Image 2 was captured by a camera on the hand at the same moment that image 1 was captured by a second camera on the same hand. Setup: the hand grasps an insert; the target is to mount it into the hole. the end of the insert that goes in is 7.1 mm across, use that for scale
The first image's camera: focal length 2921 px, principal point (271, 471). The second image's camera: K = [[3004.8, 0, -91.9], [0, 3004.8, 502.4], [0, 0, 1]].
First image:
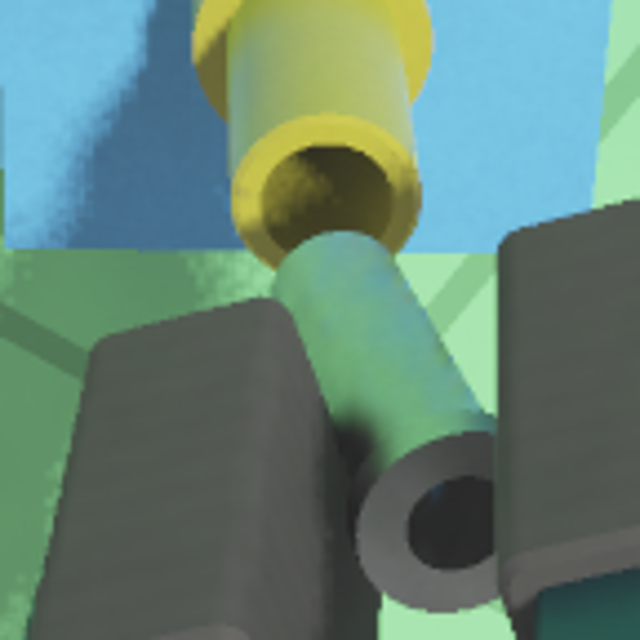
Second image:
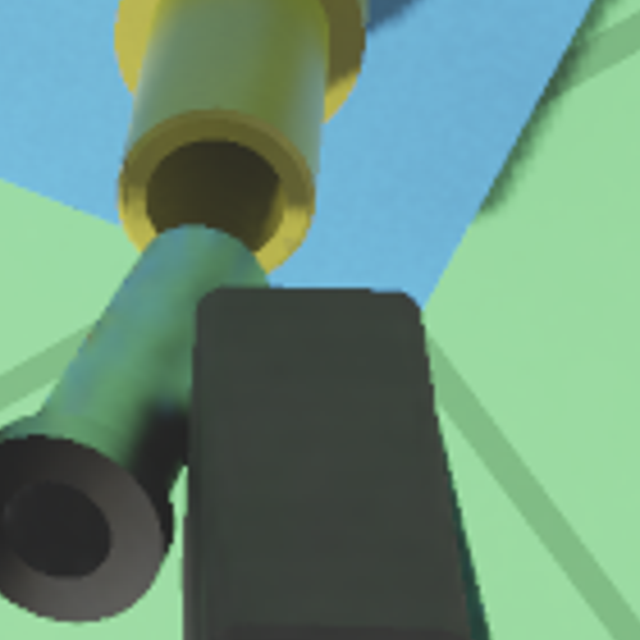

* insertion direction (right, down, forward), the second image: [0.15, -0.55, 0.82]
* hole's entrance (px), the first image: (326, 203)
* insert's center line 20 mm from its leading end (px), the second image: (80, 491)
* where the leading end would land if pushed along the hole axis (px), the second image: (215, 200)

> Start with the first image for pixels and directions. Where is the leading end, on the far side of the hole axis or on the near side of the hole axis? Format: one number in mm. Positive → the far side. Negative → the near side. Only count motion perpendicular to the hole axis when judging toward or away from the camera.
0
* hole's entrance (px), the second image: (214, 202)
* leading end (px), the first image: (335, 293)
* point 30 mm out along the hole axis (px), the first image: (354, 509)
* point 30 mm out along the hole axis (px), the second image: (167, 517)

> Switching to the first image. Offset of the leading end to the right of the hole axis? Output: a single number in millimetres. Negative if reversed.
0

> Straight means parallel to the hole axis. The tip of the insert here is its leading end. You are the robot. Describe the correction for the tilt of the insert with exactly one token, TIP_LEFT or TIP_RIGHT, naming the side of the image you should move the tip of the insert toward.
TIP_RIGHT
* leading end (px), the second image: (201, 290)

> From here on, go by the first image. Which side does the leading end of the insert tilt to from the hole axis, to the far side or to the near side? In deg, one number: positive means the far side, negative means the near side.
2

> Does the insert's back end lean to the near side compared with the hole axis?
yes
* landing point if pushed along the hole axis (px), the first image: (327, 205)
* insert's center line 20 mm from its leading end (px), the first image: (439, 486)
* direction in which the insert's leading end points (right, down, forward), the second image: [0.35, -0.50, 0.79]
